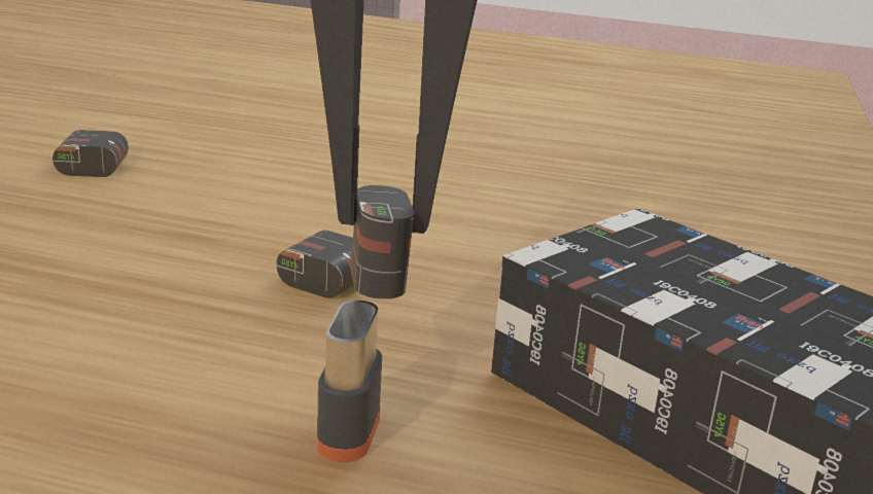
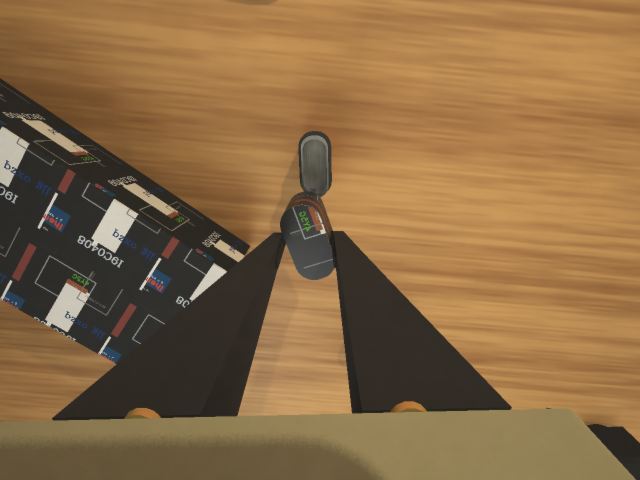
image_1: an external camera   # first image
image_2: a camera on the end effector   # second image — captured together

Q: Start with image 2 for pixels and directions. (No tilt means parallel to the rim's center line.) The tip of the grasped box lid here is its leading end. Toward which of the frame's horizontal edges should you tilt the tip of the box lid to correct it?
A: Toward the bottom edge
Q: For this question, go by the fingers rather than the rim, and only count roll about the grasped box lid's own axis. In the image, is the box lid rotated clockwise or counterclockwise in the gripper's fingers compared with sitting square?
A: counterclockwise
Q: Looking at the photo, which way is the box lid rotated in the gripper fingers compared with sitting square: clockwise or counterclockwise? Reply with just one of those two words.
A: counterclockwise
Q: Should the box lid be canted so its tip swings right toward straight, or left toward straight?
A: Left
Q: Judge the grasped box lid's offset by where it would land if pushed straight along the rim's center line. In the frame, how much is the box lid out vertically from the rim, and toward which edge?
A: 30 mm, toward the bottom edge
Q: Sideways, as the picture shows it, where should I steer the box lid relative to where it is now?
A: Further right
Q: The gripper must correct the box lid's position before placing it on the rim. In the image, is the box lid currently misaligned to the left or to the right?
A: To the left
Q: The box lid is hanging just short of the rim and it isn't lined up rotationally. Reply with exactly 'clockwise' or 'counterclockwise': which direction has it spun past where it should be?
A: counterclockwise
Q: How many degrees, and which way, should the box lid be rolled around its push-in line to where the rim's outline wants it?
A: 18° clockwise.
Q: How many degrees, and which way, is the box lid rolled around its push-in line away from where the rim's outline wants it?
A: 18° counterclockwise.
